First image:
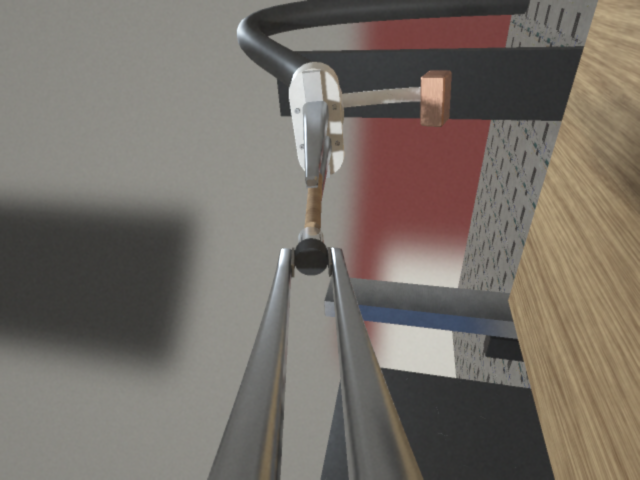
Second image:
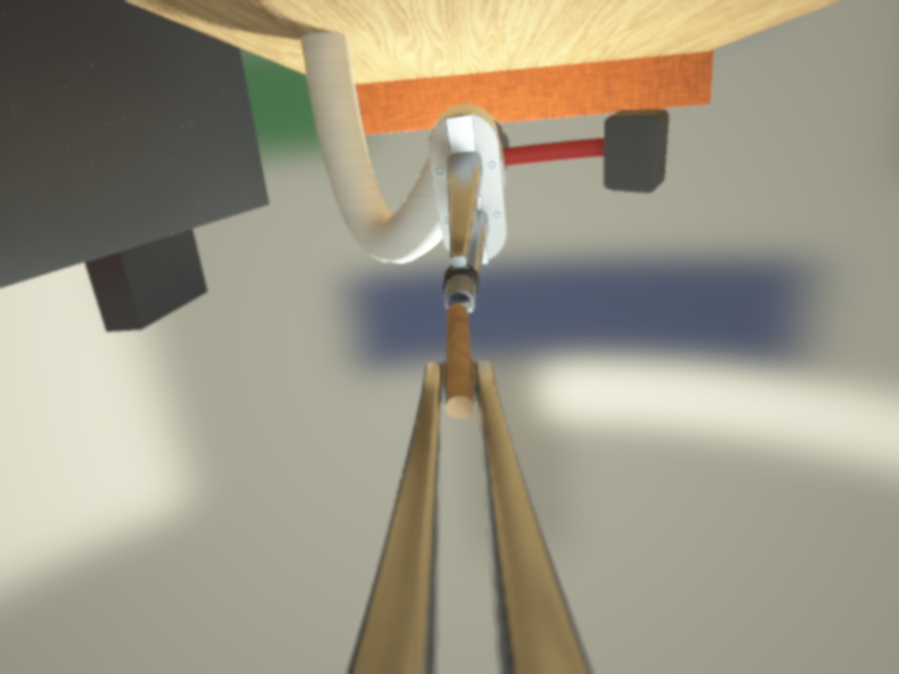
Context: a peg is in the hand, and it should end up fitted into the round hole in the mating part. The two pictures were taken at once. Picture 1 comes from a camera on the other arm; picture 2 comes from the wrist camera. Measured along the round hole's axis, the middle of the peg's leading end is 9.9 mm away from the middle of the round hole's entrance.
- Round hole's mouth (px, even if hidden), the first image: (311, 237)
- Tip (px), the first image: (312, 228)
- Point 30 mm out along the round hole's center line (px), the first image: (310, 211)
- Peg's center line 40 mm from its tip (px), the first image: (314, 194)
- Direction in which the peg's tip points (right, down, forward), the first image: [-0.01, 0.58, -0.81]
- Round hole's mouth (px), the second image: (459, 303)
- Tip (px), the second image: (457, 313)
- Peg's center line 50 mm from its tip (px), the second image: (458, 380)
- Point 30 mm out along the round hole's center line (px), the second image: (456, 341)
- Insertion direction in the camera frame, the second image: [0.05, -0.56, 0.83]
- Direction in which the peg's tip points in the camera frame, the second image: [-0.01, -0.51, 0.86]
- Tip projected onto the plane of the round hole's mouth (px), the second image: (457, 301)
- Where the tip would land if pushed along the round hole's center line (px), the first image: (312, 238)
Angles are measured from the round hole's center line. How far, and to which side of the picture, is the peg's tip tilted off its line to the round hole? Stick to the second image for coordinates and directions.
3° to the left
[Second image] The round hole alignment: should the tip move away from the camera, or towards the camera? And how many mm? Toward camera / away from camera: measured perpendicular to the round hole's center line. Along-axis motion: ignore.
Away, 0.8 mm
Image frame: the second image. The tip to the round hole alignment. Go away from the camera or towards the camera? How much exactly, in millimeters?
Away, 0.8 mm
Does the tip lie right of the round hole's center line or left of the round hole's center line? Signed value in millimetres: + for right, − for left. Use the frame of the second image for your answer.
-0.7
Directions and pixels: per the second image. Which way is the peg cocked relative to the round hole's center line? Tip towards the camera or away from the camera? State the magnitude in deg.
Away, 3 degrees
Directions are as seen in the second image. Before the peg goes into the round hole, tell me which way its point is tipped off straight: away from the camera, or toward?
Away
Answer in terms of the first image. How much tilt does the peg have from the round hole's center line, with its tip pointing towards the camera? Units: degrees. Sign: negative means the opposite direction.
-4
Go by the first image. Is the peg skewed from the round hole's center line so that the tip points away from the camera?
Yes
